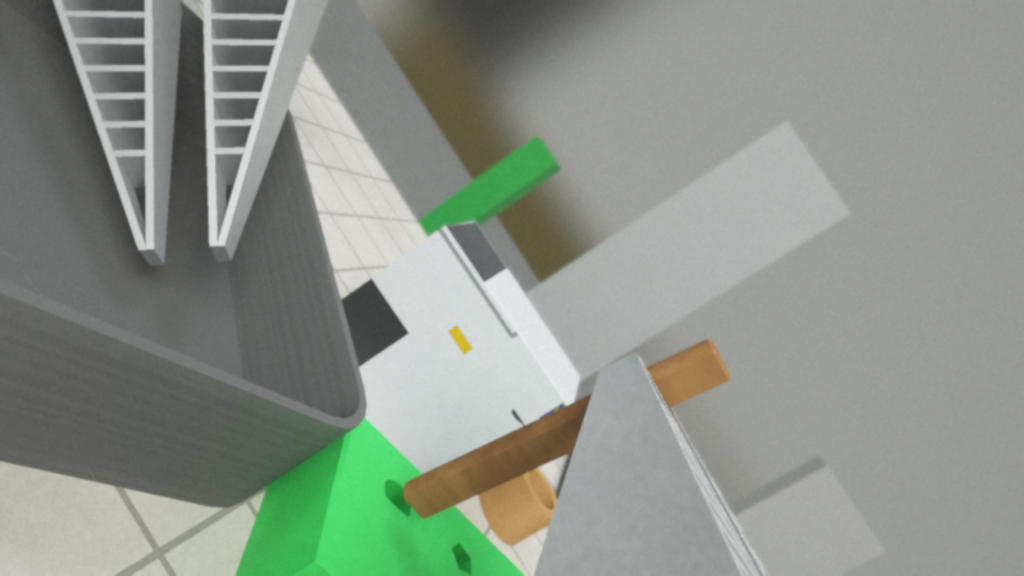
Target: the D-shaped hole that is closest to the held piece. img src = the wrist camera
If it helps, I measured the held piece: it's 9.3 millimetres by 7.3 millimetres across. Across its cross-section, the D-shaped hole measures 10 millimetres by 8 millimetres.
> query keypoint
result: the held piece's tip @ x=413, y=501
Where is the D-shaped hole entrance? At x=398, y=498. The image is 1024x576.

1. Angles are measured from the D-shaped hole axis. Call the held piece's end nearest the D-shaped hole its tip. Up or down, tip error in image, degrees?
Up 6°
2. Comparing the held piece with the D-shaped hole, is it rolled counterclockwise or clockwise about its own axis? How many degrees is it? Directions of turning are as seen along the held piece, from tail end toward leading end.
0 degrees
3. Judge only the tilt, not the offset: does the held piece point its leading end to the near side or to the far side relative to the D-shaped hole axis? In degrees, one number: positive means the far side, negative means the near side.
2
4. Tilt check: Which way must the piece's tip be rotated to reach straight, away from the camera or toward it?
The tip must be rotated 2° toward the camera.
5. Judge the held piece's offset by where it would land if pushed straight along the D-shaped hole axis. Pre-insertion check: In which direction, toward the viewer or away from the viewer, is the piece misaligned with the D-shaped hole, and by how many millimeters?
Toward the viewer, 8.2 mm
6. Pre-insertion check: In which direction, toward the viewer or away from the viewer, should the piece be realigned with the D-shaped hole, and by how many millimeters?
Away from the viewer, 8.2 mm
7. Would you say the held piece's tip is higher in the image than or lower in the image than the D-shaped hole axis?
lower
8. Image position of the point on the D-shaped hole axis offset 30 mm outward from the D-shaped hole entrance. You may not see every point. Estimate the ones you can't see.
x=499, y=435
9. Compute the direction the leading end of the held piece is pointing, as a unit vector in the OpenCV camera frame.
[-0.86, 0.45, 0.25]
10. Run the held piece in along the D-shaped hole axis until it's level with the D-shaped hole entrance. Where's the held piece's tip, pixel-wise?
x=388, y=516
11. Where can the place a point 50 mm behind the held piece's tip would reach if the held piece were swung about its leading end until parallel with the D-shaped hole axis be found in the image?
x=599, y=386
